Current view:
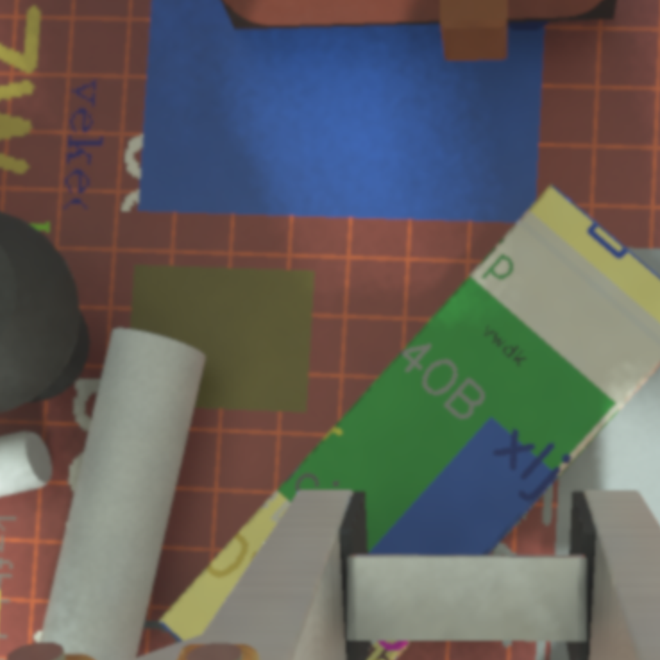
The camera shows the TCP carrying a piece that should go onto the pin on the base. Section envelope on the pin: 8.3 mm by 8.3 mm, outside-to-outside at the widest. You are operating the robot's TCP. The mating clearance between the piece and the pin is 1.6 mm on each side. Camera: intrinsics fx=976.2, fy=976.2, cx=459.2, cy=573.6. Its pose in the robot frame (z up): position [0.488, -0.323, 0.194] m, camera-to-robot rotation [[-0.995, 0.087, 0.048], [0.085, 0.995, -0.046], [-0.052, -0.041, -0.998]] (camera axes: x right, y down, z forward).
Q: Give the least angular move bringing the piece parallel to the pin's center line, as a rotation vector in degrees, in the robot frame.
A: [0, 0, 0]

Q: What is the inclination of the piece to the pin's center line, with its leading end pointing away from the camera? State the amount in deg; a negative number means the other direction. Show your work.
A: If it were straight, the piece would be seen about 87° from end-on
It's seen about 87° from end-on
Its tail end leans 87 - 87 = 0°
Answer: 0

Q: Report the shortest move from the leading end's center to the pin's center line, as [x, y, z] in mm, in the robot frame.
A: [-0.9, 0.1, 4.5]

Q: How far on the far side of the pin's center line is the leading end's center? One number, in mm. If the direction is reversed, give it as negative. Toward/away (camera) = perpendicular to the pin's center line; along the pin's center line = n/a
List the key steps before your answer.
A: Leading end at (467, 561), pin at (474, 44)
Gap along the axis ≈ 65.7 mm
Pushed straight on, it lands at (469, 64)
Its miss has a component of 20.1 px away from the camera
Scale that way ≈ 4.41 px/mm
Offset = 20.1 / 4.41 = 4.6 mm
Answer: 4.6

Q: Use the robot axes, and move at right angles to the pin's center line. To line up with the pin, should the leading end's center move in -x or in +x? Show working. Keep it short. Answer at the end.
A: Move right ≈ 0.7 mm, along [-1.00, 0.09, -0.04]
Move away from the camera ≈ -4.6 mm, along [0.04, 0.00, -1.00]
x: 0.7 × -1.0 + -4.6 × 0.04 = -0.9 mm
Answer: -x

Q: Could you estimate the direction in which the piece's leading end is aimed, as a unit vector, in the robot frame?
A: [-0.09, -1.00, 0.00]

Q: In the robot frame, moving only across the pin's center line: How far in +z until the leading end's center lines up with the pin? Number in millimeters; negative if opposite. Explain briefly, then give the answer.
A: Move right ≈ 0.7 mm, along [-1.00, 0.09, -0.04]
Move away from the camera ≈ -4.6 mm, along [0.04, 0.00, -1.00]
z: 0.7 × -0.04 + -4.6 × -1.0 = 4.6 mm
Answer: 4.6

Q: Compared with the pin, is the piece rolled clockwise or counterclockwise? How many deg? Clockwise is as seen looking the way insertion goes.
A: 2 degrees clockwise
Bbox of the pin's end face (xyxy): [445, 27, 502, 61]
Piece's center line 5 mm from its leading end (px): (467, 600)
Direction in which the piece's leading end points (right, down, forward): [0.00, -1.00, 0.04]
